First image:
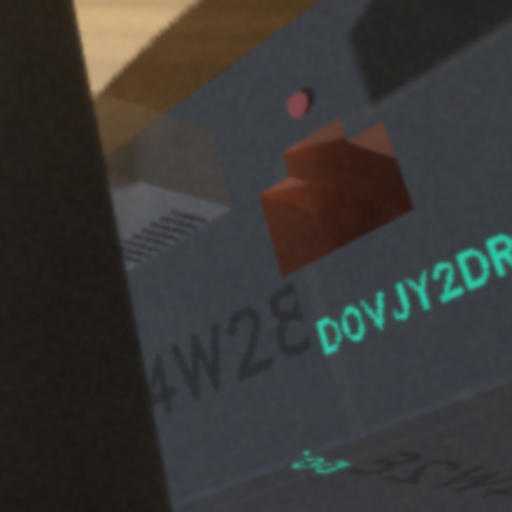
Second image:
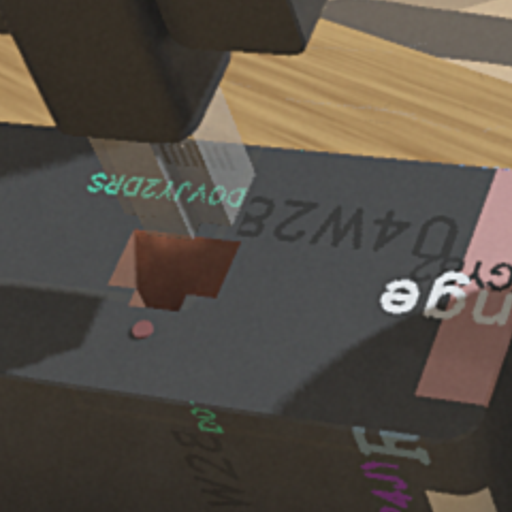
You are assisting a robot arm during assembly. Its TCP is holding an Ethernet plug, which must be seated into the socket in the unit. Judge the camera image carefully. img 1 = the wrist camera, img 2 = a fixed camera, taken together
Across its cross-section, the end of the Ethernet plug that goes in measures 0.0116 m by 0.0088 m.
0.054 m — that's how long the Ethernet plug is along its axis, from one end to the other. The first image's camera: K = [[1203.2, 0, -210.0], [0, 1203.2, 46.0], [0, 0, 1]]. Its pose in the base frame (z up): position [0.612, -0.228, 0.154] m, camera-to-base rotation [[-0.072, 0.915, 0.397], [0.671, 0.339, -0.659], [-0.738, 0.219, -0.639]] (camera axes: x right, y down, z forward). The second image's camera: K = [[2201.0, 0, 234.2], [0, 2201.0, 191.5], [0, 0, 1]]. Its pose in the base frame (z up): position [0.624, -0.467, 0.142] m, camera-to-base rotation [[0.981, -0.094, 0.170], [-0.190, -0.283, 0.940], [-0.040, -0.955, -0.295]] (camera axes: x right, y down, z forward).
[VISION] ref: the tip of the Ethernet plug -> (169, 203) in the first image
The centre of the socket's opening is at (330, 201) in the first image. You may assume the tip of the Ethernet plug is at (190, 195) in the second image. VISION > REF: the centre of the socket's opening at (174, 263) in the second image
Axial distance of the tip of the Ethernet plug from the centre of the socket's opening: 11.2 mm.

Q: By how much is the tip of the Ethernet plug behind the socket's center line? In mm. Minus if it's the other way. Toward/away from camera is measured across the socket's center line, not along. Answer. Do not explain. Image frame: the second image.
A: -3.2
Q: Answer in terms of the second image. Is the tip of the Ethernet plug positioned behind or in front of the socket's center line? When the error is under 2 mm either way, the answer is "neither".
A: In front
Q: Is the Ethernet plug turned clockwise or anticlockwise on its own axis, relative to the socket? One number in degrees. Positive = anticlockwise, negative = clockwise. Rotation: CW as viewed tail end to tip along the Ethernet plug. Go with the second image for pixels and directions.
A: 0.0
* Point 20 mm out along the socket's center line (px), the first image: (123, 139)
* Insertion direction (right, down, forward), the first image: [0.89, 0.26, 0.38]
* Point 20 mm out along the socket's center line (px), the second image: (113, 133)
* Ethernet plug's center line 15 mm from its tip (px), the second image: (144, 91)
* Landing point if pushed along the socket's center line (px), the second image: (222, 266)
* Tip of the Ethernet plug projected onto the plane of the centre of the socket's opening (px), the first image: (279, 234)
